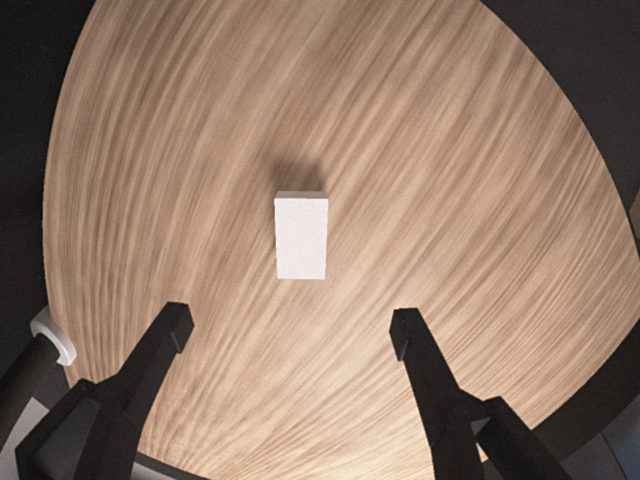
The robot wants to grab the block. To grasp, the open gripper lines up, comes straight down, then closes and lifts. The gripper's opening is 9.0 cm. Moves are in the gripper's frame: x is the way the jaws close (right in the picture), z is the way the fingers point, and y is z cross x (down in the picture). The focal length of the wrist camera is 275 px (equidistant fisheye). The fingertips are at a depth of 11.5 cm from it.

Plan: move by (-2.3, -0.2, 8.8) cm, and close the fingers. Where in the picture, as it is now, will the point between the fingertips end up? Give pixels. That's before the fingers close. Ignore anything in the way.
(266, 234)

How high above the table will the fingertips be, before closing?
0.7 cm

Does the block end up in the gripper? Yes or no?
Yes
